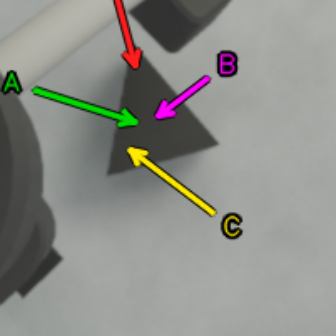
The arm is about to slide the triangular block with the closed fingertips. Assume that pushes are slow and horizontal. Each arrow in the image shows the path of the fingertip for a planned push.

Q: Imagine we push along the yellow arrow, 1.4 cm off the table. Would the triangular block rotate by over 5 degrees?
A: Yes
